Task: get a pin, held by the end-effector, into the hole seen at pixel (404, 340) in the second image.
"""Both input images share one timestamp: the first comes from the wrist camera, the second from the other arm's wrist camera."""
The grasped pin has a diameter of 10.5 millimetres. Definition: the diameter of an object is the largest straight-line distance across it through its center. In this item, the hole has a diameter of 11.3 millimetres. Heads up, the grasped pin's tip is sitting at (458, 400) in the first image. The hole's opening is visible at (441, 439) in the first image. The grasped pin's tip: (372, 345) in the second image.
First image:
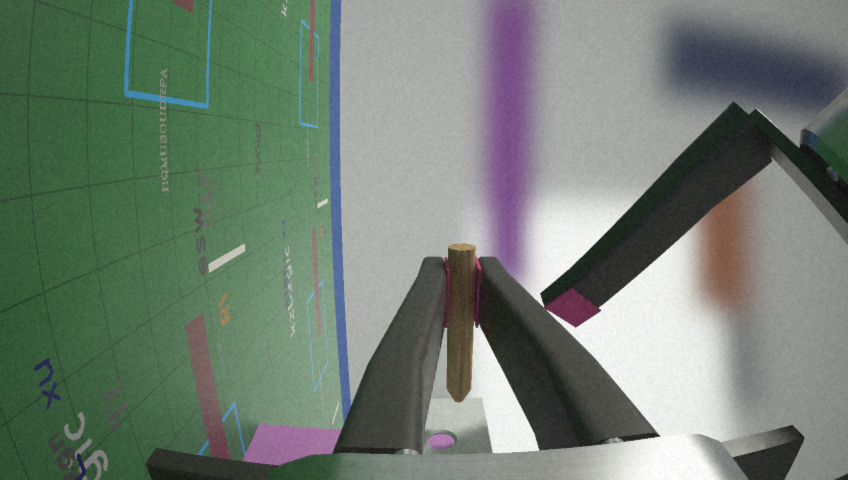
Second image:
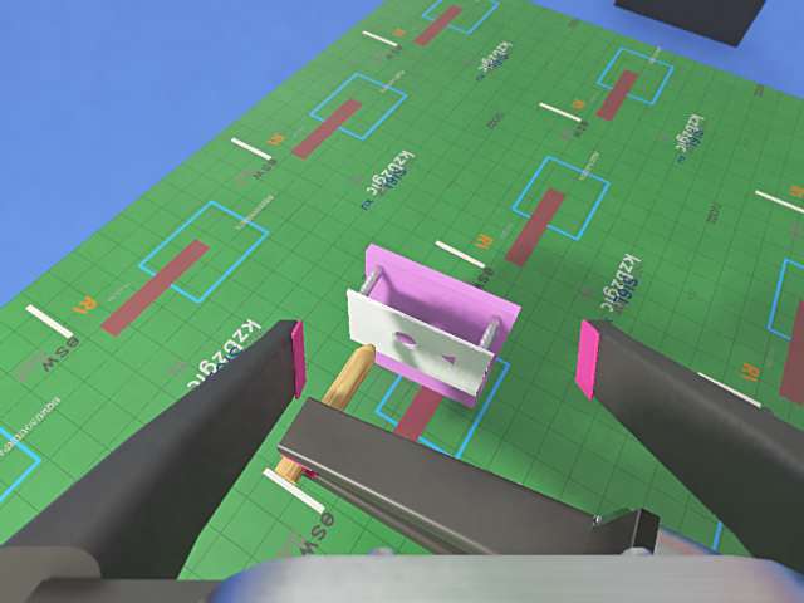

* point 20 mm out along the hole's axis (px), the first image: (442, 401)
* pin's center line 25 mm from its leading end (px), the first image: (459, 348)
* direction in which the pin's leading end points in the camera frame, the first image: [0.01, 0.97, 0.24]
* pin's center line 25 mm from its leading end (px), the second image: (342, 390)
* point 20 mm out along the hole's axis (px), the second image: (385, 374)
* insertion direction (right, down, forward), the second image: [0.44, -0.75, 0.50]
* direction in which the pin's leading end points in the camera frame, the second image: [0.48, -0.73, 0.48]
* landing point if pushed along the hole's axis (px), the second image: (385, 323)
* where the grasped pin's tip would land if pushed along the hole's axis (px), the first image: (457, 423)
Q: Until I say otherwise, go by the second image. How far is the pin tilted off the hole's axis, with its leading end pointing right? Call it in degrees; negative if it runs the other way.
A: +3
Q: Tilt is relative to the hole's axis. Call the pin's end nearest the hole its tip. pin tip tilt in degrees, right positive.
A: 3
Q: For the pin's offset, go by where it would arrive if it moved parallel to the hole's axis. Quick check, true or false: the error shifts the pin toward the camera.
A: True
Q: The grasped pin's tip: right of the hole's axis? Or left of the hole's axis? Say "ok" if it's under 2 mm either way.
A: left
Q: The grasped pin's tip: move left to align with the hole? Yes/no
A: no
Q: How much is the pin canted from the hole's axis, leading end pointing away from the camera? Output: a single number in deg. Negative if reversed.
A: -1
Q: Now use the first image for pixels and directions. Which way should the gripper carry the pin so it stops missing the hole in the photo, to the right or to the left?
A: It should carry it to the left.
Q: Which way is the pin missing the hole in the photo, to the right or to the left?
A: It's missing it to the right.
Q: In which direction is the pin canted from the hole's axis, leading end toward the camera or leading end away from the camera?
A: toward
